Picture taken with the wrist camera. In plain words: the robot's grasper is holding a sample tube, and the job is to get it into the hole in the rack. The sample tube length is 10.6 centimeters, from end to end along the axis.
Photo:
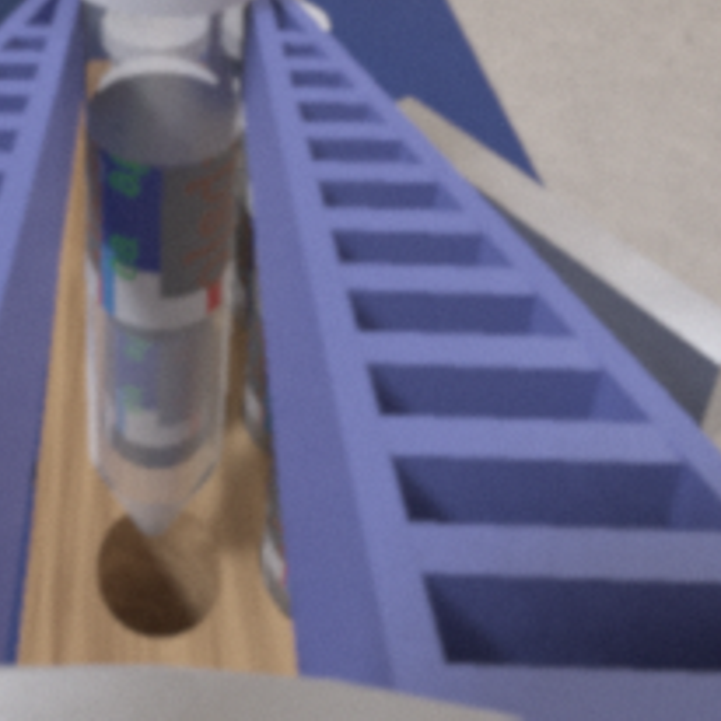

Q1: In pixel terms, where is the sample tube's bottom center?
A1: (153, 519)

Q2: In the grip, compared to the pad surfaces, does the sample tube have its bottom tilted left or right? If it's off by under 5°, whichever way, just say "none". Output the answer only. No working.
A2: none

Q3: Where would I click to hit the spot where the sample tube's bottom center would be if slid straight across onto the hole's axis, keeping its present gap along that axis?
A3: (161, 503)

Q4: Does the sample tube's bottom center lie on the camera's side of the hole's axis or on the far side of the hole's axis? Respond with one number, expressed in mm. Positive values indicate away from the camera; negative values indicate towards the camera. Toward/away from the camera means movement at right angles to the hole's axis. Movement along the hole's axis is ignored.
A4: -2.6

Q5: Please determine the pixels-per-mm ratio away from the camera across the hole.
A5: 6.2

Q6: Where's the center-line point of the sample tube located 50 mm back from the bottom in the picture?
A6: (158, 282)

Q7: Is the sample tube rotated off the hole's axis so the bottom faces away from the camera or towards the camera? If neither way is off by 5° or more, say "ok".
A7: ok

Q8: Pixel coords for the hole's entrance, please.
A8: (159, 566)

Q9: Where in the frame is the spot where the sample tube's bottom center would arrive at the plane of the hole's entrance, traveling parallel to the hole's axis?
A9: (152, 582)

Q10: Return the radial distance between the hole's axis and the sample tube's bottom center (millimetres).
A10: 2.9 mm
